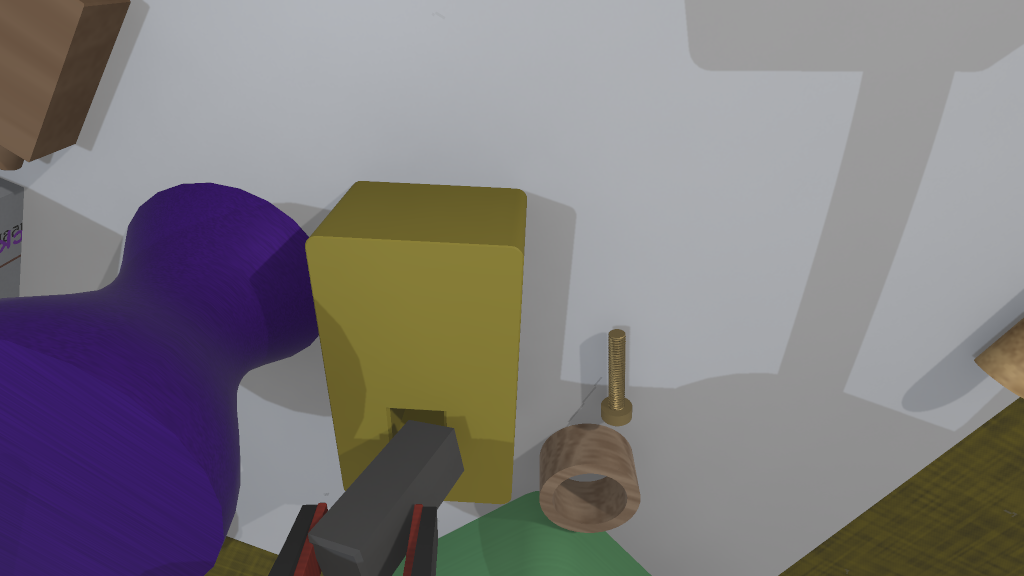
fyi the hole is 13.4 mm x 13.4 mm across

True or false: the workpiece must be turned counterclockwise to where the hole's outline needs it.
False
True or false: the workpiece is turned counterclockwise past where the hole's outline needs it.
True
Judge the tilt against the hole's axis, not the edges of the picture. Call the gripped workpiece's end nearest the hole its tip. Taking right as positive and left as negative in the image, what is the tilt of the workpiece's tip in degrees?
21°
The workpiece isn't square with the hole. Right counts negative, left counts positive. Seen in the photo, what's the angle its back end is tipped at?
21°
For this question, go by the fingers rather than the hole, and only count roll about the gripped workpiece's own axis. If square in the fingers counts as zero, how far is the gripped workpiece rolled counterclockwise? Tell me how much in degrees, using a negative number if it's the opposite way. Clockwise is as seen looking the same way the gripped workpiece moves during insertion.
12
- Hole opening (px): (417, 431)
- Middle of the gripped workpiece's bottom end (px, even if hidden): (438, 442)
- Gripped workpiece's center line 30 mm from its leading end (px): (363, 538)
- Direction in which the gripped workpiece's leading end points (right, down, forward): [0.41, -0.44, 0.80]
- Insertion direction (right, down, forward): [0.04, -0.50, 0.87]
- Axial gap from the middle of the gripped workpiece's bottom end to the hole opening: 3 mm
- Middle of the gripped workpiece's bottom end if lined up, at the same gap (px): (415, 439)
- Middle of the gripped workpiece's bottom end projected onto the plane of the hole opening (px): (440, 434)
